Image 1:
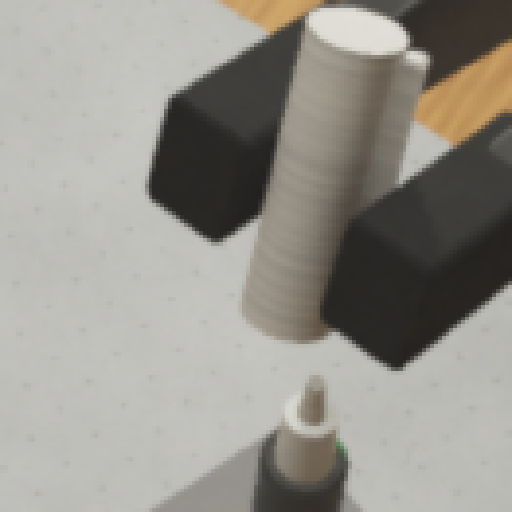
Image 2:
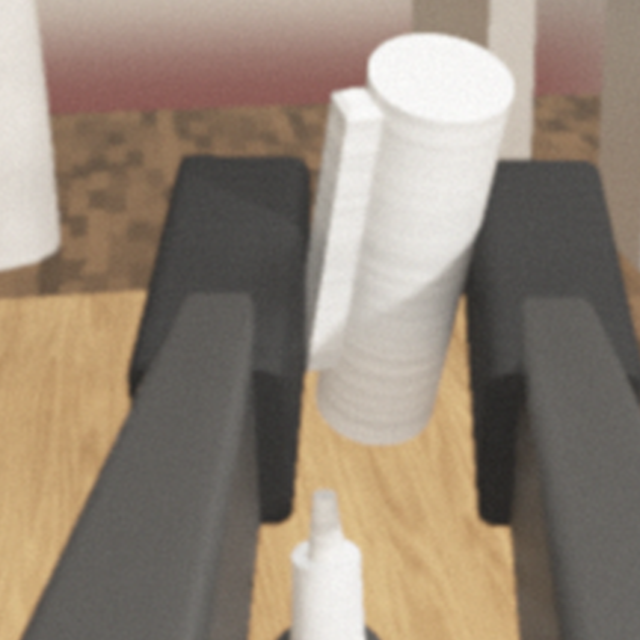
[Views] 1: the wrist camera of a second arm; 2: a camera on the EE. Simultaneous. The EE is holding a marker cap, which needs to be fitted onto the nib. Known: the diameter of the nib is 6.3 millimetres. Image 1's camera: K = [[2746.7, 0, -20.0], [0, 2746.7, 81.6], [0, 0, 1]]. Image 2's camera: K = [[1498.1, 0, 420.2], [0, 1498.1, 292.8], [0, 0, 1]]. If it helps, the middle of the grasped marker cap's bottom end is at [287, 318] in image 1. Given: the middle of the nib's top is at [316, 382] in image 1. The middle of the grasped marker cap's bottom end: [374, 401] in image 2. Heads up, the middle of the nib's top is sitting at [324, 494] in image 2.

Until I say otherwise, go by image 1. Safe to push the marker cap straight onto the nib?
No. Tilt the marker cap's rear end 4° left and 24° to the near side, pivoting on its leading end. Shift the marker cap 4 mm right and 2 mm to the near side. Then push it straight on.
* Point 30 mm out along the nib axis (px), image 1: [346, 202]
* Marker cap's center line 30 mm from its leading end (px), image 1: [352, 52]
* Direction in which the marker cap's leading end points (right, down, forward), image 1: [-0.16, 0.88, 0.45]
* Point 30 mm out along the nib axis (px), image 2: [318, 142]
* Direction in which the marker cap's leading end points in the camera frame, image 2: [-0.16, 0.72, 0.68]
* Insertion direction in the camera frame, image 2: [-0.01, 0.94, 0.35]
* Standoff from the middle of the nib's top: 8 mm
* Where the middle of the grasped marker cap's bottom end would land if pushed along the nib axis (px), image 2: [374, 490]
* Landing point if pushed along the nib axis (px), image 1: [280, 363]

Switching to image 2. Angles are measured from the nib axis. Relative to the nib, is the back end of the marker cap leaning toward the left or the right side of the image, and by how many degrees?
Toward the right side, 8 degrees

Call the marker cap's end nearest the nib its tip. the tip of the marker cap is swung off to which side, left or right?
left
